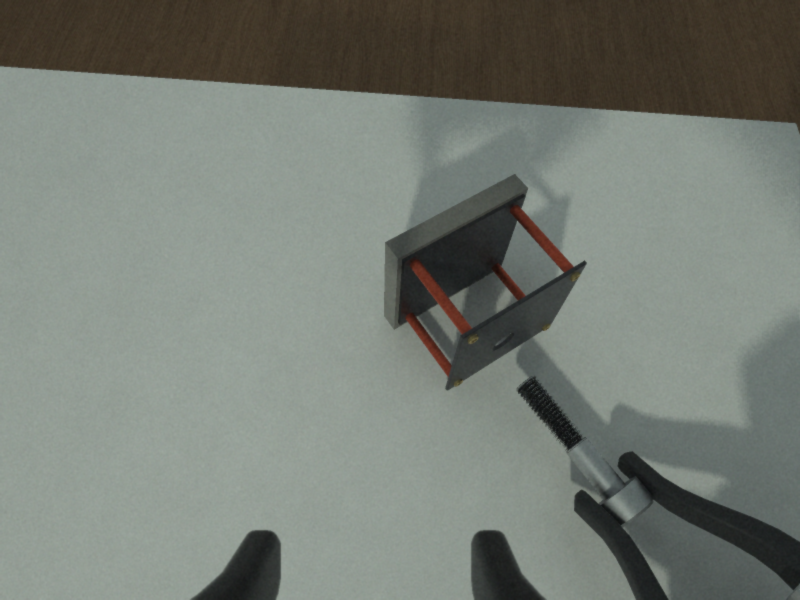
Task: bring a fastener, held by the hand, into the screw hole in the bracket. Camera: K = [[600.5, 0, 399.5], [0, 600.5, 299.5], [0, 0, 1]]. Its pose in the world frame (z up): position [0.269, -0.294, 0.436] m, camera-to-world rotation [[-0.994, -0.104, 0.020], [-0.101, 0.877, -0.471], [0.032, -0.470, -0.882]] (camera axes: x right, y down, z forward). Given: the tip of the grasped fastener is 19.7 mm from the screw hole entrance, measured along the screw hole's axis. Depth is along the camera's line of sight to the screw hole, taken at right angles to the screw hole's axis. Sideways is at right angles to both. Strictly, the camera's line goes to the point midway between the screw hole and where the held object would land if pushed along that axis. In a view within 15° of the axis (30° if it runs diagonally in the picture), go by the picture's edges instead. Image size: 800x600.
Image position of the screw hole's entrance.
[503, 341]
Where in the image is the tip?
[525, 382]
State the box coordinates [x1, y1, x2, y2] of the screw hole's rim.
[492, 333, 514, 350]
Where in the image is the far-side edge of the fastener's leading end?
[526, 384]
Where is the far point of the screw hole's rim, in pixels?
[505, 344]
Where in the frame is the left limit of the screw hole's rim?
[492, 350]
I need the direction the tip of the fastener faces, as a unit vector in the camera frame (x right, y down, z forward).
[-0.57, -0.74, 0.36]
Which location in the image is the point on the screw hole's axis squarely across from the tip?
[529, 375]
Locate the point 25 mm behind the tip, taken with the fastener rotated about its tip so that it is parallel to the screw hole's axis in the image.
[559, 426]
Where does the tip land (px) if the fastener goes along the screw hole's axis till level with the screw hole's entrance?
[499, 350]
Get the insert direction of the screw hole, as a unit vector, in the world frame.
[0.63, -0.78, 0.00]
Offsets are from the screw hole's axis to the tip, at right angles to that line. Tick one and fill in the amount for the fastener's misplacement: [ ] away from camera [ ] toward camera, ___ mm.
Away from camera, 9 mm
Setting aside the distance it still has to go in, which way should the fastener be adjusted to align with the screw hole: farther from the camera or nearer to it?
Nearer
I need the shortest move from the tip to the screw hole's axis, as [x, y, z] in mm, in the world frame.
[-0.1, -0.1, 9.7]
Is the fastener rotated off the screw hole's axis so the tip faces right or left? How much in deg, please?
1 degree left
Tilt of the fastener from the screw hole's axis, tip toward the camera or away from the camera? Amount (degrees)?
1 degree toward
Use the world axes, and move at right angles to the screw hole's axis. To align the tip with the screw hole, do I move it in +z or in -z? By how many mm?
10 mm +z
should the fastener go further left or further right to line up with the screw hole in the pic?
further right
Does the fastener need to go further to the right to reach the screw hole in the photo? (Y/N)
Y
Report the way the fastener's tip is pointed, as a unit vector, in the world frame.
[0.65, -0.76, 0.01]
